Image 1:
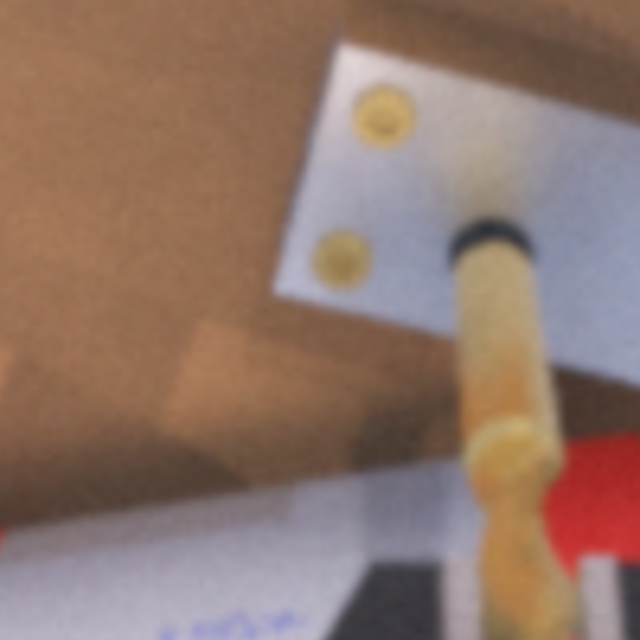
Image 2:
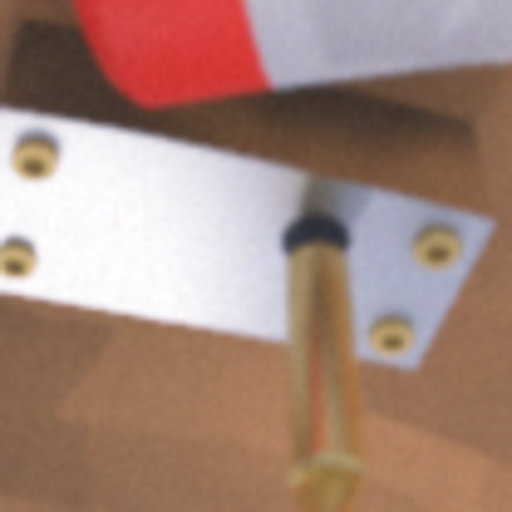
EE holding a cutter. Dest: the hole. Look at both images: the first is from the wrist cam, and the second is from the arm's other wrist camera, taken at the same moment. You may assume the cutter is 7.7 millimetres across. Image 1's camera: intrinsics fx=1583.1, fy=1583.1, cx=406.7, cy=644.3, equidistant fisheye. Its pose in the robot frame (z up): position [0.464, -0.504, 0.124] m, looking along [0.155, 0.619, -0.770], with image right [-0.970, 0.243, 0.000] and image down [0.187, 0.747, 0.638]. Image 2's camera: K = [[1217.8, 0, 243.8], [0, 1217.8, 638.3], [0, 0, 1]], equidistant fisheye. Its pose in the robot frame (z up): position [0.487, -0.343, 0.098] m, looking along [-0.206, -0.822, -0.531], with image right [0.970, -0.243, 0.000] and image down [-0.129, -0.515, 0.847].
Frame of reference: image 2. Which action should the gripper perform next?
It's lined up and straight, so guide it straight in.
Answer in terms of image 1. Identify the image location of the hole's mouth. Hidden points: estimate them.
[491, 256]
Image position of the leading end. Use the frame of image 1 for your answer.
[492, 277]
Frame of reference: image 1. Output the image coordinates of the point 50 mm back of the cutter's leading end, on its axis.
[527, 595]
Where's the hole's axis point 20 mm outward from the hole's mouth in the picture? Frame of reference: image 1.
[501, 355]
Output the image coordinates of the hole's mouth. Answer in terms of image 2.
[315, 241]
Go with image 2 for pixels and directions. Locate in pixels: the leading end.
[317, 265]
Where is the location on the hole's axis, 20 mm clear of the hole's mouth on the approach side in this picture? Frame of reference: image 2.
[322, 356]
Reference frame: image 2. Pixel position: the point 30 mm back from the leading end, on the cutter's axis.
[328, 457]
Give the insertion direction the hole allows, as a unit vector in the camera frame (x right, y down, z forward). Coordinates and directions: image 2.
[0.00, -0.85, 0.53]
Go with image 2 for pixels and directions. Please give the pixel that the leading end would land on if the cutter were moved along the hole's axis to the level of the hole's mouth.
[315, 241]
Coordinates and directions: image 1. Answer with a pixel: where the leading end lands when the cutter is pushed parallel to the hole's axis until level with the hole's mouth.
[490, 256]
